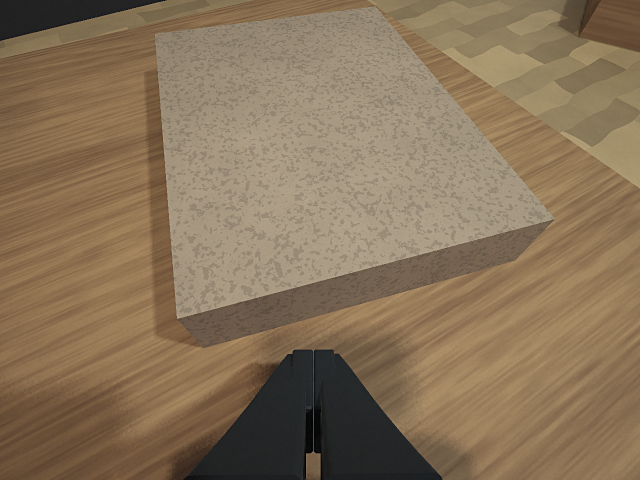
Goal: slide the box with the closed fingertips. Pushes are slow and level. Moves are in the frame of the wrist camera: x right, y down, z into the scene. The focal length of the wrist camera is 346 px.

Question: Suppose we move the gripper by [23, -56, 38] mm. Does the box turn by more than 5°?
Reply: Yes
